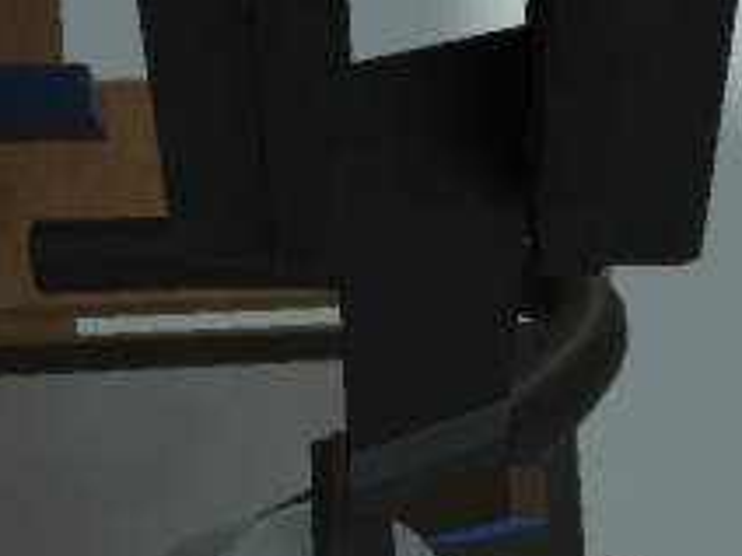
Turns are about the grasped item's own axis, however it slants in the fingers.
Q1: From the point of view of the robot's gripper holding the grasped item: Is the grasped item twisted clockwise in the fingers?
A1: no
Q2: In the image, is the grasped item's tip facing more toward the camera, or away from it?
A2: away
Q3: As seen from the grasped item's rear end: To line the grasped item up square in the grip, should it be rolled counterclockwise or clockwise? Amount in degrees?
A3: clockwise, 29°
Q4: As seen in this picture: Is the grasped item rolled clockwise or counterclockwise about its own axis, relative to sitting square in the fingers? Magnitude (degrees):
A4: counterclockwise, 29°
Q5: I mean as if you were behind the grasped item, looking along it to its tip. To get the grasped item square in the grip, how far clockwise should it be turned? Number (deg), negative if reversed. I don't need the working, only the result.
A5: 29
